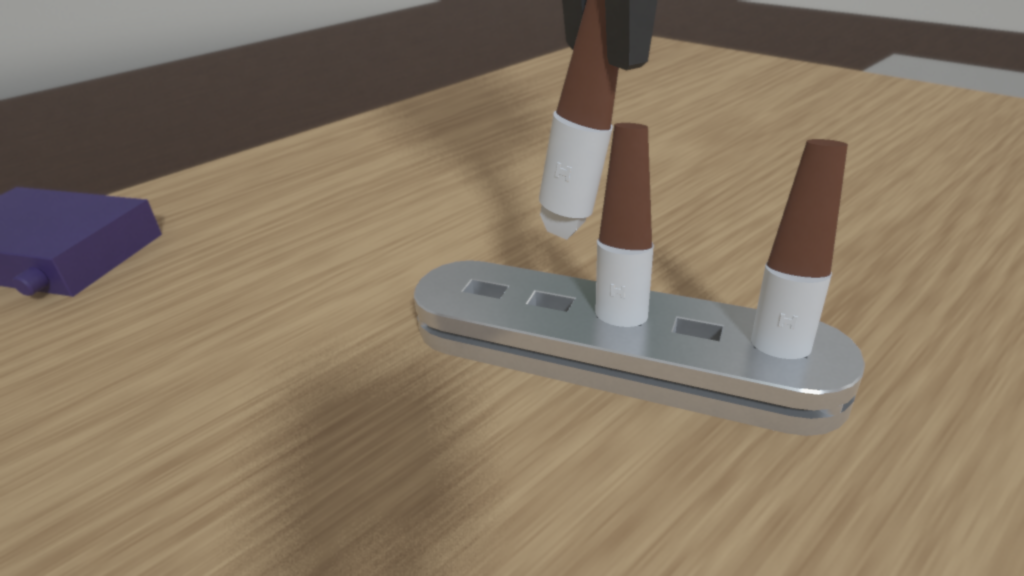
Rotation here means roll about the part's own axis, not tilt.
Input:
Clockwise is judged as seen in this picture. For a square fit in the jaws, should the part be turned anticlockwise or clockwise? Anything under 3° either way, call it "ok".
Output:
clockwise
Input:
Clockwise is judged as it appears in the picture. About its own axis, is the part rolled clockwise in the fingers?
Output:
no
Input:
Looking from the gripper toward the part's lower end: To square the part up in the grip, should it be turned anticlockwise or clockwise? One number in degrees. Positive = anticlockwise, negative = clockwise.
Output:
-32
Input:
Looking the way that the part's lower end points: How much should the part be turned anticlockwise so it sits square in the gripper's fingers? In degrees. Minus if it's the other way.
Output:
-32
